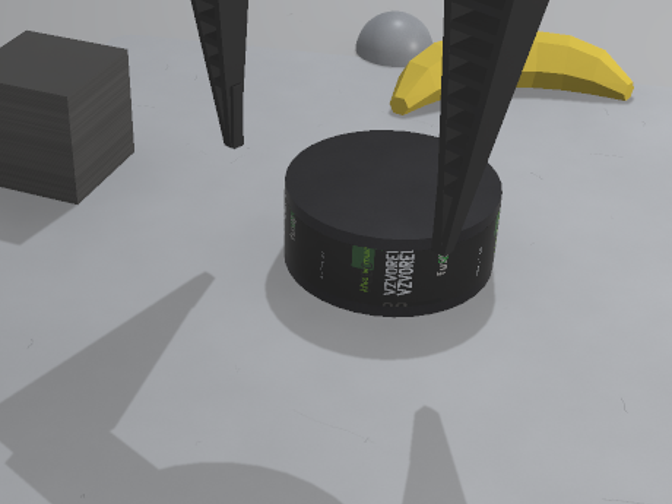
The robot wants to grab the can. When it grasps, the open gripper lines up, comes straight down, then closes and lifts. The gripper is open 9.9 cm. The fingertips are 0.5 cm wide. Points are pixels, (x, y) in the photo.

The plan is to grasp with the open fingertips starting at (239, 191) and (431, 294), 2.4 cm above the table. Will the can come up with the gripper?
No.
